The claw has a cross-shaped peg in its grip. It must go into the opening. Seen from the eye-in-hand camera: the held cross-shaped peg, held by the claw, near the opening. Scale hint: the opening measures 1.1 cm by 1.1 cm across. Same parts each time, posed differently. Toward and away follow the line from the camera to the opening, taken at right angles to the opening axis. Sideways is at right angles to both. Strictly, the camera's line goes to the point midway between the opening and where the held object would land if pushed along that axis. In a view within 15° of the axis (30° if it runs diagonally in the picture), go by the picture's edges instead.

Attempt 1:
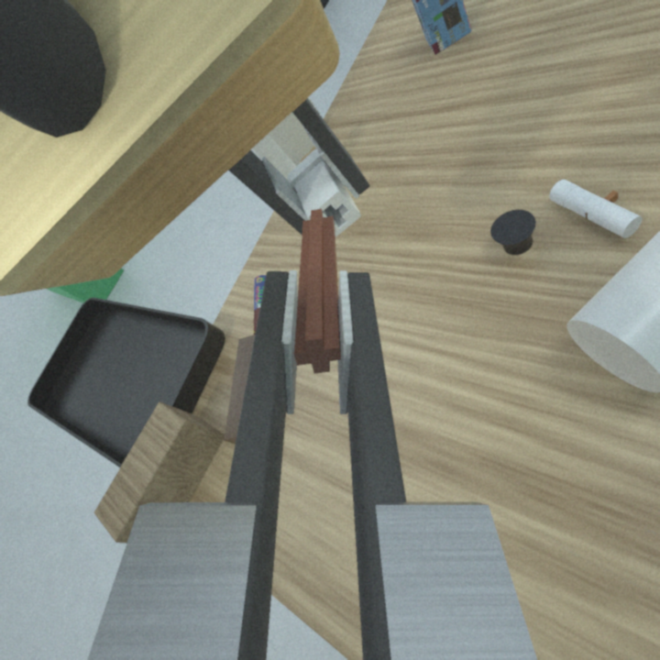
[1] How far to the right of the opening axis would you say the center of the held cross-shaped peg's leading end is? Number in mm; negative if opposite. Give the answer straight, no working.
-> -6
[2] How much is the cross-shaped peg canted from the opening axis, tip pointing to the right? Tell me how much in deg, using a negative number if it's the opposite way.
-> 10.2
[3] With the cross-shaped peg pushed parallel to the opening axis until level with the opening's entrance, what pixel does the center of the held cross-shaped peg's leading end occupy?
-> (309, 202)

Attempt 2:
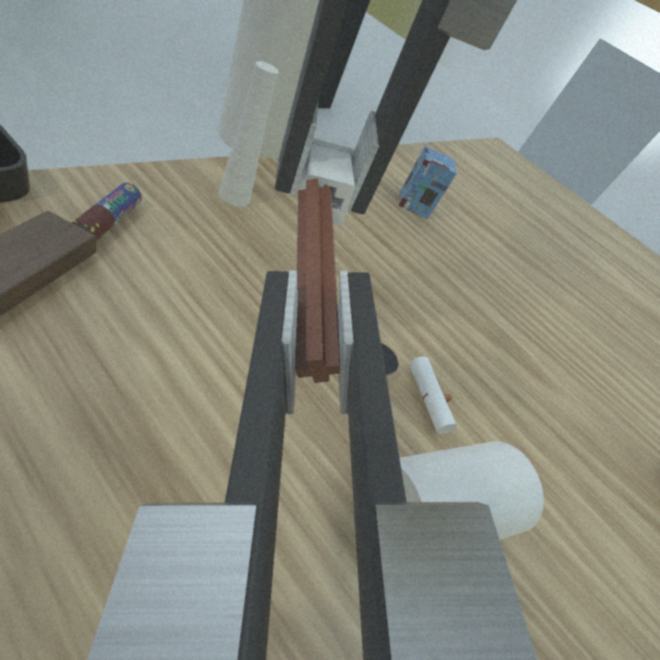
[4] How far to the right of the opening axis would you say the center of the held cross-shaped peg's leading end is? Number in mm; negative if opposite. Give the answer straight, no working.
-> -4
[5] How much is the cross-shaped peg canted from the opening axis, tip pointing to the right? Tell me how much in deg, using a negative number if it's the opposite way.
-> -0.5
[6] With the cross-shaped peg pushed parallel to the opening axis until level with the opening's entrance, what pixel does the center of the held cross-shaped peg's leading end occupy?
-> (314, 191)

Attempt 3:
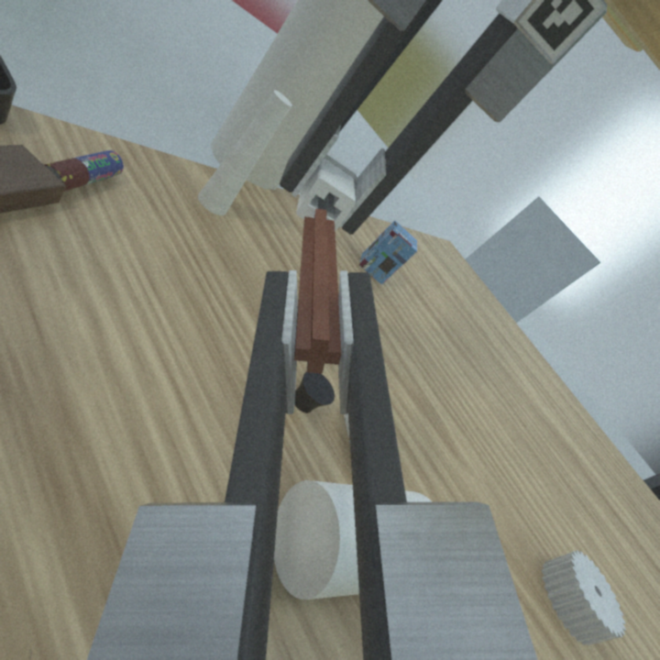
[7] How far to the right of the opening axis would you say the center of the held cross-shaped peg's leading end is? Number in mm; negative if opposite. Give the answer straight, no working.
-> -2
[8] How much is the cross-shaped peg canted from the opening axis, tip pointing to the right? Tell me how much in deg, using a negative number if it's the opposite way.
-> -2.2
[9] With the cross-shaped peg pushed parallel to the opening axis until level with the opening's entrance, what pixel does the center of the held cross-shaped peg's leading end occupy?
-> (319, 216)

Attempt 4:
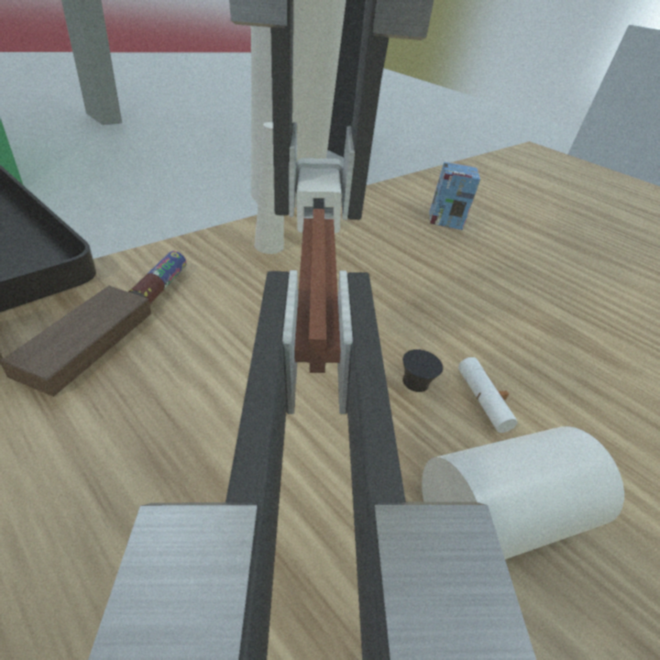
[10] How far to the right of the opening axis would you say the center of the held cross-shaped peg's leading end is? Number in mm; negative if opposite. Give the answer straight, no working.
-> 0
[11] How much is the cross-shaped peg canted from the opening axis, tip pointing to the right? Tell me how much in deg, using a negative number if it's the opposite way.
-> 0.0
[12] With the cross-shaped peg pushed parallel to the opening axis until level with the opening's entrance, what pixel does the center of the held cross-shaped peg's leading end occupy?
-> (318, 212)
